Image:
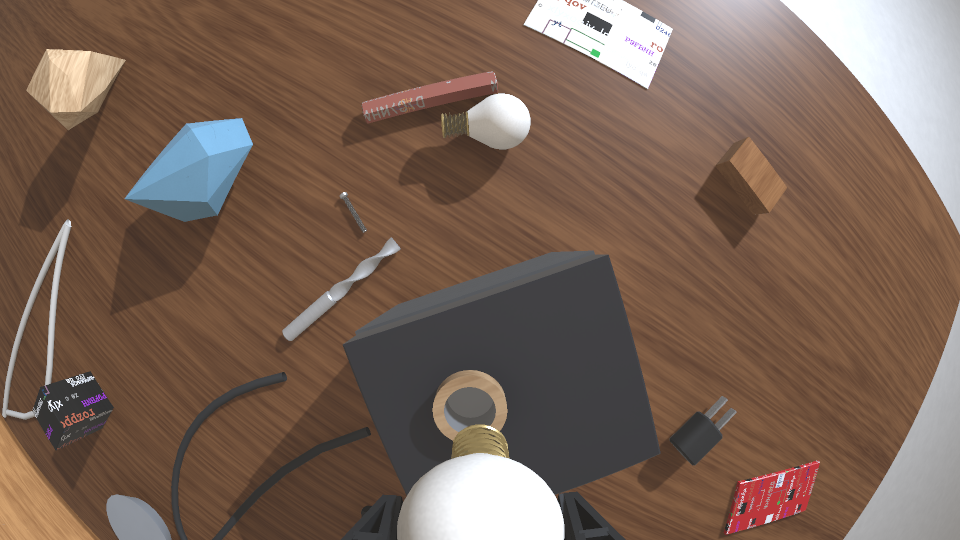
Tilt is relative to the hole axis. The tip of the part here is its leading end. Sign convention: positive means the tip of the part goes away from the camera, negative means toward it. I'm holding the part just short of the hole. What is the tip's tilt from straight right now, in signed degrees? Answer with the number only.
-6
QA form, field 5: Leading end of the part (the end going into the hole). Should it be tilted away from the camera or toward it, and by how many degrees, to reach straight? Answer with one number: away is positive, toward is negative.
6°
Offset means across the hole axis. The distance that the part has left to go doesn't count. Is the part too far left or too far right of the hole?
right
